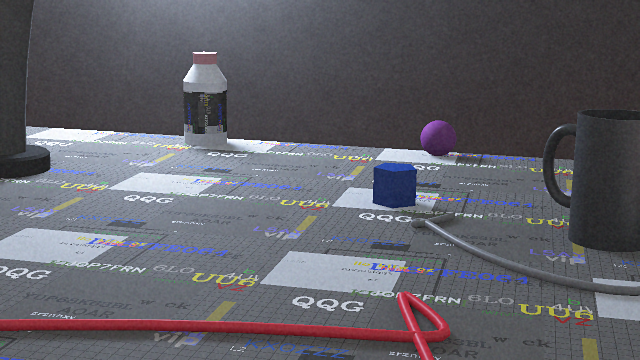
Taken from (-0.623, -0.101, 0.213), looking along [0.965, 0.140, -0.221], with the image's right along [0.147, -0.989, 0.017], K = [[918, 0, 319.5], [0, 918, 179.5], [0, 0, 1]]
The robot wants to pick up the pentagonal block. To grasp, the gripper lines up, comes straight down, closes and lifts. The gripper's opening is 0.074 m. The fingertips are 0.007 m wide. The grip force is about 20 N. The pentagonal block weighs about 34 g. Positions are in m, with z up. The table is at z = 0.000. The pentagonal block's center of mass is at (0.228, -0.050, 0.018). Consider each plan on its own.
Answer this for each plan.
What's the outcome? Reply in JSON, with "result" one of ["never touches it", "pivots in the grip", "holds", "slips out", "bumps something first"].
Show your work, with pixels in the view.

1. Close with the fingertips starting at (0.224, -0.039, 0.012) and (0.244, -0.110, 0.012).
Open fingertips: (382, 191) and (458, 190)
Their height above the table: 0.012 m
Way in: a finger hits the pentagonal block at (383, 168).
Answer: {"result": "bumps something first"}

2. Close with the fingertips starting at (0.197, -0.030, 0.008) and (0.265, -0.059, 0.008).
Open fingertips: (370, 201) and (405, 186)
Their height above the table: 0.008 m
Way in: clear.
The fingers overlap it by 0.027 m from their tips.
Width at the pads: 0.034 m
Once gripped, the pads press on it about 20° from head-on.
Weight: about 34 g
Center of mass: (395, 185), 0.007 m horizontally from the middle of where it's gripped
The pads can hold that.
Answer: {"result": "holds"}
